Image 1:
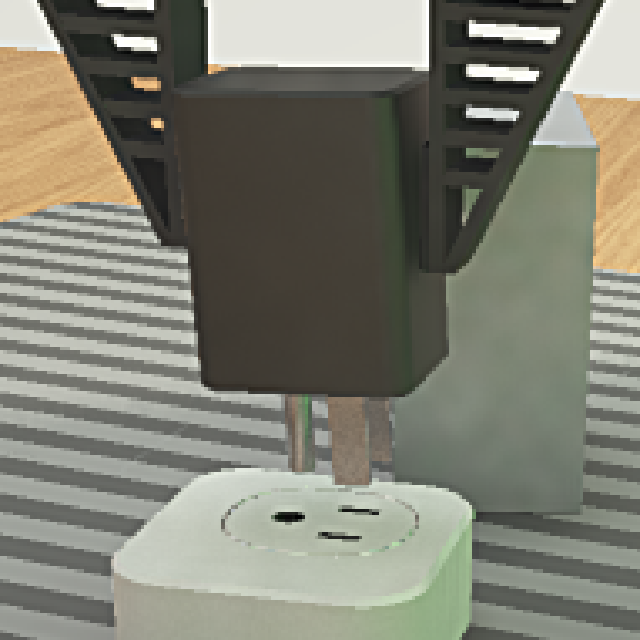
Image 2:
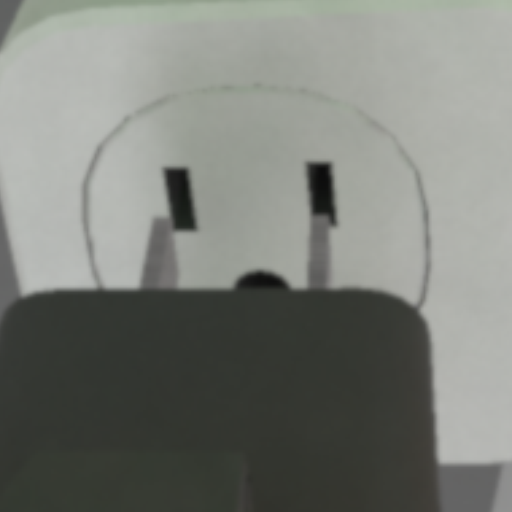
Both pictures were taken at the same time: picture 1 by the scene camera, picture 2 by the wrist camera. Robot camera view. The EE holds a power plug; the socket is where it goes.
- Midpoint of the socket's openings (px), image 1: (321, 520)
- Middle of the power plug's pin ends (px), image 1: (335, 471)
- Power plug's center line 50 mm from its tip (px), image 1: (313, 177)
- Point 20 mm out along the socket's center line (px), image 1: (319, 410)
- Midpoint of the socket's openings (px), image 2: (256, 243)
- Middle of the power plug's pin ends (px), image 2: (248, 288)
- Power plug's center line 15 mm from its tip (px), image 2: (233, 436)
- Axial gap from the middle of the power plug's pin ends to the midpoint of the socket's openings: 9 mm
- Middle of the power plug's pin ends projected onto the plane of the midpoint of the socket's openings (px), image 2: (256, 217)
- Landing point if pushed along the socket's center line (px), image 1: (336, 522)
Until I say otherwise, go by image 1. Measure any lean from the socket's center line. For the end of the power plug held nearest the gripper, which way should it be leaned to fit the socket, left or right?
right
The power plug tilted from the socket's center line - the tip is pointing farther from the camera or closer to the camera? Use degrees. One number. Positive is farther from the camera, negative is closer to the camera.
-1.2
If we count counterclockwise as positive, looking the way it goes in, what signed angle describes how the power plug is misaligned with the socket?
-1.7°
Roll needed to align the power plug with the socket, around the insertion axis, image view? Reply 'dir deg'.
ccw 1.7
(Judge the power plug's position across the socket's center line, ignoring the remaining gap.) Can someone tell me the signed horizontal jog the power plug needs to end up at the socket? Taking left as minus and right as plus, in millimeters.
-3 mm
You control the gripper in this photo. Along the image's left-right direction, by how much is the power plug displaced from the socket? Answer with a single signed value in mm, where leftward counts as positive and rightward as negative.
-3 mm
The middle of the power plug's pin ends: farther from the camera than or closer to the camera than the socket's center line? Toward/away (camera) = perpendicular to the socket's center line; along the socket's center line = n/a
Closer
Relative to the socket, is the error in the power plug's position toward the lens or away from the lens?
Toward the lens
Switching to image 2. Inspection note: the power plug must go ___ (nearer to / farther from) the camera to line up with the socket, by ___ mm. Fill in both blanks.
Farther from, 3 mm
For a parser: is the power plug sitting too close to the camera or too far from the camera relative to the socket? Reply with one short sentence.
It is too close to the camera.
